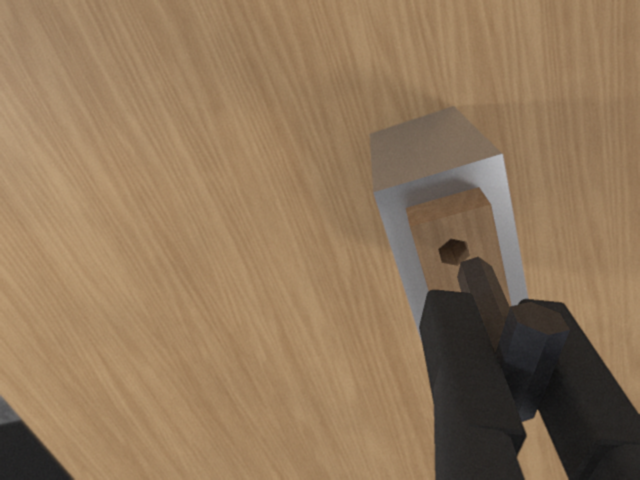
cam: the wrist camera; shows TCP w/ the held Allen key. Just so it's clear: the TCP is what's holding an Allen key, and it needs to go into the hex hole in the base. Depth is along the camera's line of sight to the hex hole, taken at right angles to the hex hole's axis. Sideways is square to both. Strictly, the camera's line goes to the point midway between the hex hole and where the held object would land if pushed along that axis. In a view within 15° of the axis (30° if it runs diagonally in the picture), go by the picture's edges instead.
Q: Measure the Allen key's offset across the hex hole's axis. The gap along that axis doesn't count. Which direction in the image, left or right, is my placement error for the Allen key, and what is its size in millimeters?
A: Right, 3 mm
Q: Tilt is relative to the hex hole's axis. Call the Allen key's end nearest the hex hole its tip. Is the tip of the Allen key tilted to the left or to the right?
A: The tip is tilted to the right.
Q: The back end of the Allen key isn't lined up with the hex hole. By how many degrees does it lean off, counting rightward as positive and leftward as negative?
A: -2°
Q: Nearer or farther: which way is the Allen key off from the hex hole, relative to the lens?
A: Nearer
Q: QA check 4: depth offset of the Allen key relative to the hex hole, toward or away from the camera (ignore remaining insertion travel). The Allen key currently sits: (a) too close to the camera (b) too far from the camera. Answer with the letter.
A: a
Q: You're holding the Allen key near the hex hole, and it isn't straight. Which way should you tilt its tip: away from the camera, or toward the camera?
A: toward
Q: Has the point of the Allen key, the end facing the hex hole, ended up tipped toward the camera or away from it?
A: Away from it
